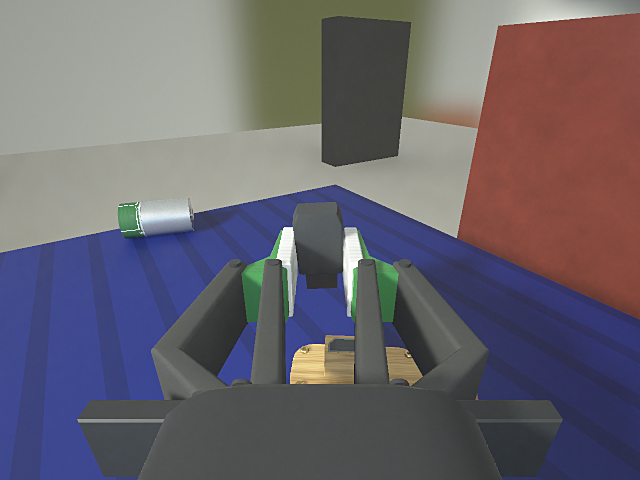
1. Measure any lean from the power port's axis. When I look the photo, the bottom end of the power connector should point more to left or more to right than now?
left

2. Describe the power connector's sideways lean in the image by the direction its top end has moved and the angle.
Left, 2°

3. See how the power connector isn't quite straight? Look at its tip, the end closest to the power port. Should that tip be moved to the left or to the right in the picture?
Left

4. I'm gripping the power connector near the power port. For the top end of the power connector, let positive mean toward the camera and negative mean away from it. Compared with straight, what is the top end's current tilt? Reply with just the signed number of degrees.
16

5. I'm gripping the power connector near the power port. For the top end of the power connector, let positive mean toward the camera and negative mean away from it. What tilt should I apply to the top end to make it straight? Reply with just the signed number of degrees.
-16

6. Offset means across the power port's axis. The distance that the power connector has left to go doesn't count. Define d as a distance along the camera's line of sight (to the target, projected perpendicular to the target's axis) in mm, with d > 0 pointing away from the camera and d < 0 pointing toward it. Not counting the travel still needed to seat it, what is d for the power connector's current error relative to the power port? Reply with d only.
26.6

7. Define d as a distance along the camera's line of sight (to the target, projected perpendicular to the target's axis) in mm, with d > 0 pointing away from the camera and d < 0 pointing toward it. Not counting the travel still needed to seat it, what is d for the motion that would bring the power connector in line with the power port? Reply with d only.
-26.6

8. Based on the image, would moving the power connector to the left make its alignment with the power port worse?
Yes

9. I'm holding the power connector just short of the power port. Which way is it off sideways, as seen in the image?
Left.
